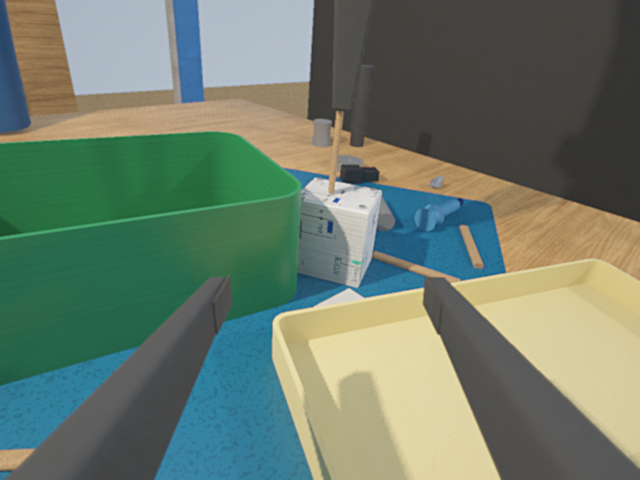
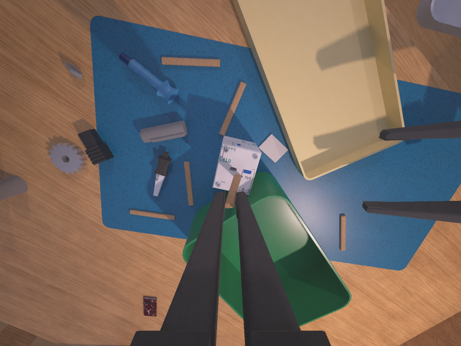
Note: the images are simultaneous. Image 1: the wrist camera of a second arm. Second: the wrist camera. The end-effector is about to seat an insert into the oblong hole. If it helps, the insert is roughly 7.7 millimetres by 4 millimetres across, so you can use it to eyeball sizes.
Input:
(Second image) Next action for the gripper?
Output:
Swing the insert's tail end 7 degrees right, pivoting on its tip. Twist it 21 degrees clockwise, as seen from its tail end. Shift the insert 3.9 mm left and 7.6 mm closer to the camera. Then push it straight in.

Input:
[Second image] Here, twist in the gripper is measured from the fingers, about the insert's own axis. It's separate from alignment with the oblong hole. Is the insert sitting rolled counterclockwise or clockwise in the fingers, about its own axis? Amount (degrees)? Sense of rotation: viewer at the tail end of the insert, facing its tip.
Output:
Unclear from this view: somewhere between 19 degrees clockwise and 14 degrees counterclockwise. A closer look or another angle would help.
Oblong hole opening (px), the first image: (341, 192)
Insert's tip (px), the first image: (330, 192)
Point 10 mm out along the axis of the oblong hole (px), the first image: (343, 178)
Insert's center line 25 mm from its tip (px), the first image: (335, 155)
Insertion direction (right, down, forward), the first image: [-0.08, 0.88, 0.48]
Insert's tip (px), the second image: (237, 176)
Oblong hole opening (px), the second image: (233, 169)
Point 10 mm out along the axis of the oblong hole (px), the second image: (233, 172)
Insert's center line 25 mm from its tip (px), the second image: (235, 184)
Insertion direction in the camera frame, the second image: [0.00, -0.34, 0.94]
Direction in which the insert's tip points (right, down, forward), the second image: [0.12, -0.32, 0.94]
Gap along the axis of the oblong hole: 0.6 mm
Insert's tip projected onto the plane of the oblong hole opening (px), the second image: (237, 175)
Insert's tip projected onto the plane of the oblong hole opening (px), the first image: (330, 193)
